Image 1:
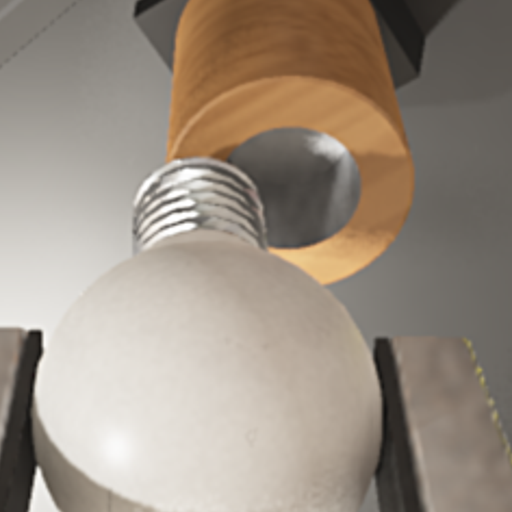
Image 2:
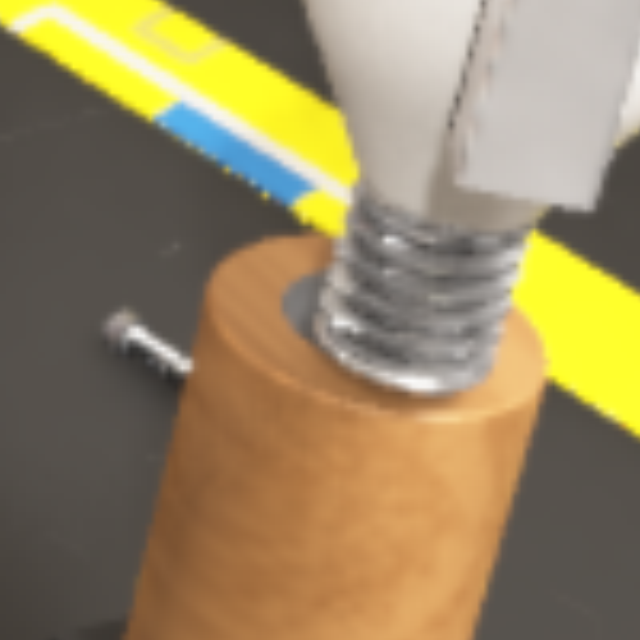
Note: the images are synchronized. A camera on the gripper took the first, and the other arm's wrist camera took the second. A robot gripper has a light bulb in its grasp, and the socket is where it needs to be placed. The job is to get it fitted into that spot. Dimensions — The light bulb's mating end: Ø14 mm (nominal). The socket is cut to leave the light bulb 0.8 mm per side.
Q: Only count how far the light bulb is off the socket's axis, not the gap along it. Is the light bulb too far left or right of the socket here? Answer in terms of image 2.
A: right
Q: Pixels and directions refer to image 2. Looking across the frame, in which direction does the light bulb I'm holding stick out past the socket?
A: To the right.
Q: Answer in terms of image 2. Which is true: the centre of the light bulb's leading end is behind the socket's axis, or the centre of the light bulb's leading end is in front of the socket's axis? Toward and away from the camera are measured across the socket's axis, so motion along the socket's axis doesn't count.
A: In front
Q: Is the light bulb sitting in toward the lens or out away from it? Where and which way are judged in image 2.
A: in
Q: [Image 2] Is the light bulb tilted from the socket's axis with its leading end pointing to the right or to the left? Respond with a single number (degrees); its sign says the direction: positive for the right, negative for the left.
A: -1
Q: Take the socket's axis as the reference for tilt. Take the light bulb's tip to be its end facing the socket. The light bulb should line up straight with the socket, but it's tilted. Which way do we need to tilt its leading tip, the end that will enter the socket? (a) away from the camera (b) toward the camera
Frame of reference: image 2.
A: a
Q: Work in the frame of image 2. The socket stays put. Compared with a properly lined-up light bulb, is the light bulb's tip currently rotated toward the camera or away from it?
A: The tip is rotated 3° toward the camera.
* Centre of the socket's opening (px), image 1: [289, 190]
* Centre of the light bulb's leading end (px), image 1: [197, 209]
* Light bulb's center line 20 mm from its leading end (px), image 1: [202, 328]
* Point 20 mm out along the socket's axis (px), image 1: [298, 300]
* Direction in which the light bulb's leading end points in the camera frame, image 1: [0.00, -0.52, 0.85]
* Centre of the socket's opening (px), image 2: [380, 321]
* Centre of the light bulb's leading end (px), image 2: [402, 350]
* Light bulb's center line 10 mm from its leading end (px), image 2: [436, 231]
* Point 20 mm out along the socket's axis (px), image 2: [440, 92]
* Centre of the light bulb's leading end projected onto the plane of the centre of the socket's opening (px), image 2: [392, 387]
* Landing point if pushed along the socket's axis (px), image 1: [198, 192]
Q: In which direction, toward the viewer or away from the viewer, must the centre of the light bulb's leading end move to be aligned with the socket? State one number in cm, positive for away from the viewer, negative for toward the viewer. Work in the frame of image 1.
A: 0.0
